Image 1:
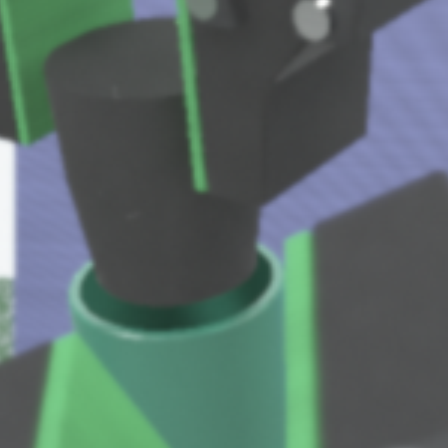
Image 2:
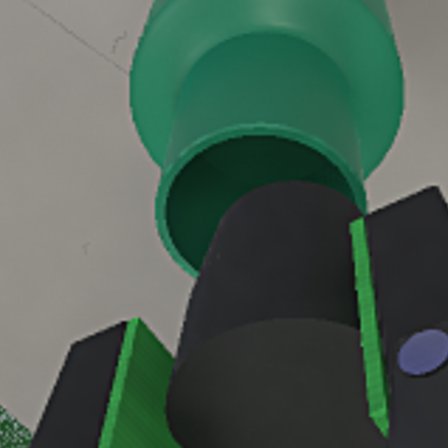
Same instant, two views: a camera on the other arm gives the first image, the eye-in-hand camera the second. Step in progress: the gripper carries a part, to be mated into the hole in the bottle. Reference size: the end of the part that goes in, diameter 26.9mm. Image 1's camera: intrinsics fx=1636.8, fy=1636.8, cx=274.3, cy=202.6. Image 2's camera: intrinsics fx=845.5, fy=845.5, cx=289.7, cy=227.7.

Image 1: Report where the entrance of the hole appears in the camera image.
(176, 280)
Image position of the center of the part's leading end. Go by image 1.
(176, 264)
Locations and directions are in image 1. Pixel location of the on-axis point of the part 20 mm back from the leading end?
(161, 132)
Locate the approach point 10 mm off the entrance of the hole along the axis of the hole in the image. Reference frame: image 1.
(169, 217)
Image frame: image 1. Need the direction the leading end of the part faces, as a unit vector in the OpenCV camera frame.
[0.07, 0.89, 0.45]
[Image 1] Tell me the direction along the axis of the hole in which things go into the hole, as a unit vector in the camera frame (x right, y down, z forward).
[0.07, 0.89, 0.45]
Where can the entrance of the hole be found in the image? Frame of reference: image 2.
(261, 219)
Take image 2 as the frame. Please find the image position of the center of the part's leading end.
(293, 247)
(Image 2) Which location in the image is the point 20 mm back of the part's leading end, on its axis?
(294, 346)
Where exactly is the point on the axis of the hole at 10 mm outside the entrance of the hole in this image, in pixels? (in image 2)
(259, 261)
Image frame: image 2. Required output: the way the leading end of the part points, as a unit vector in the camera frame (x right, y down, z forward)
[0.00, -0.58, 0.82]
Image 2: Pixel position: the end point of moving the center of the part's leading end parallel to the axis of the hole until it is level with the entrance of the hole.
(293, 226)
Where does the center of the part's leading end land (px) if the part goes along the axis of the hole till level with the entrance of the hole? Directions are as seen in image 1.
(180, 296)
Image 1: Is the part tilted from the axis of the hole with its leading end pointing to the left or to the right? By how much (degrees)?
0°
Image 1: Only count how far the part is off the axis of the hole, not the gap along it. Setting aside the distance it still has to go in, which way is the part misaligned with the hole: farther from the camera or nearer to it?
Nearer
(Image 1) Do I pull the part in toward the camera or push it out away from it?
Push it out away from the camera, 4.9 mm.
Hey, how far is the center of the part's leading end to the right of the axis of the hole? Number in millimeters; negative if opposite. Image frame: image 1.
0.3
